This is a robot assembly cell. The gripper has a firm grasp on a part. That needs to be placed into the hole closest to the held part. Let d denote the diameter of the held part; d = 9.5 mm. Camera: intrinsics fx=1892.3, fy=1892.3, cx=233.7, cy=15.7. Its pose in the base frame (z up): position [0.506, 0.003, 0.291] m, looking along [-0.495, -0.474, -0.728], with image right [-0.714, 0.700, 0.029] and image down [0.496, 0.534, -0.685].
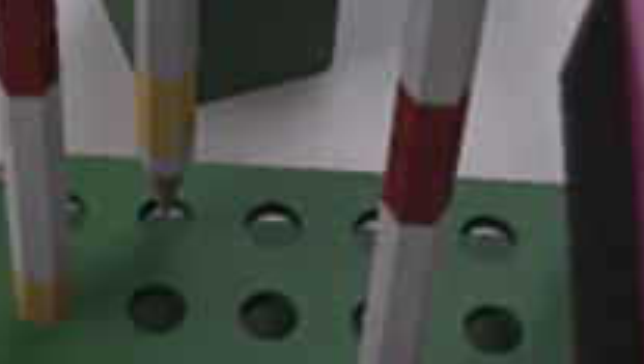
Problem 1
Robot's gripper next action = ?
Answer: It's lined up and straight, so slide it straight in.
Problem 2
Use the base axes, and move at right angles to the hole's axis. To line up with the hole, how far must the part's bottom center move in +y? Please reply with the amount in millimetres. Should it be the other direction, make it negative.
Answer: 0.0
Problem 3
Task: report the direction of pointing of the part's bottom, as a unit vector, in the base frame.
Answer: [0.00, 0.00, -1.00]
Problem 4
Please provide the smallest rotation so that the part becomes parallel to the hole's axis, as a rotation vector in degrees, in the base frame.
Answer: [0, 0, 0]
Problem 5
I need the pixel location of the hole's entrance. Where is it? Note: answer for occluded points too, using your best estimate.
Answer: (165,219)
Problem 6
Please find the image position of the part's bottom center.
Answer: (165,215)
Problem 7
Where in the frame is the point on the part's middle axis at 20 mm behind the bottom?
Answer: (165,140)
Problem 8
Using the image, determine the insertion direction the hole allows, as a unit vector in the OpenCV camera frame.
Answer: [-0.03, 0.68, 0.73]
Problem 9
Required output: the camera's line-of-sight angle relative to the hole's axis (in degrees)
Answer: 37 deg
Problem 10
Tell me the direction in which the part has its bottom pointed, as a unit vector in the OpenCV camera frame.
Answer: [-0.03, 0.69, 0.73]
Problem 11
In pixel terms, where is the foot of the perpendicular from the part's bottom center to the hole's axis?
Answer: (165,215)
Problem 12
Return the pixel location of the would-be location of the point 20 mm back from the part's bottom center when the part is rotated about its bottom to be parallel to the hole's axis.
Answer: (165,140)
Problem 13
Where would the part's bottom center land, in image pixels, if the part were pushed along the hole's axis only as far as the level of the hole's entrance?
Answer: (165,219)
